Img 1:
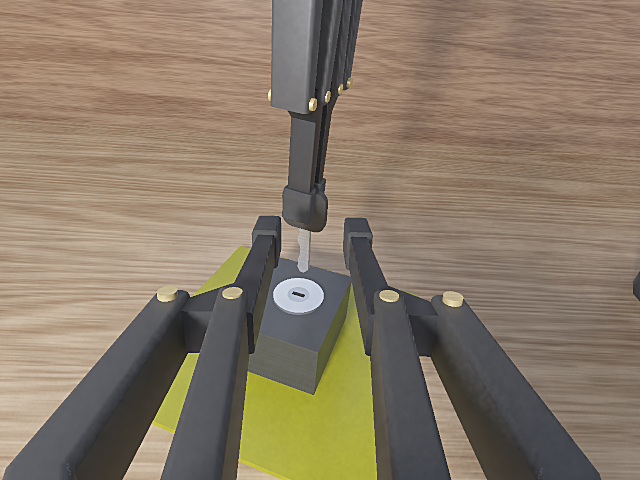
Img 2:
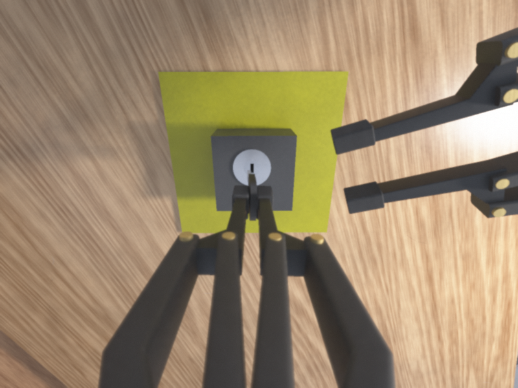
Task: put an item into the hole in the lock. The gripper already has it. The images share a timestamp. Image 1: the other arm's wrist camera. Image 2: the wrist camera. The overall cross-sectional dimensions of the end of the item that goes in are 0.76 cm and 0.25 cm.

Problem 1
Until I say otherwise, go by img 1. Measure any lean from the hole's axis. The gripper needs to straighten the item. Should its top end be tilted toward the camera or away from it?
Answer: away
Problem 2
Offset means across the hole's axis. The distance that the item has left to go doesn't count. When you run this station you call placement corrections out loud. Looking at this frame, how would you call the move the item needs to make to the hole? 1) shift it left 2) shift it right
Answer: 1
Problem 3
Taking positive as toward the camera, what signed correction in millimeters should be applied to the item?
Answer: +1.9 mm
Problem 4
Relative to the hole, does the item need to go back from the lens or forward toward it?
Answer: Forward toward the lens, 1.9 mm.
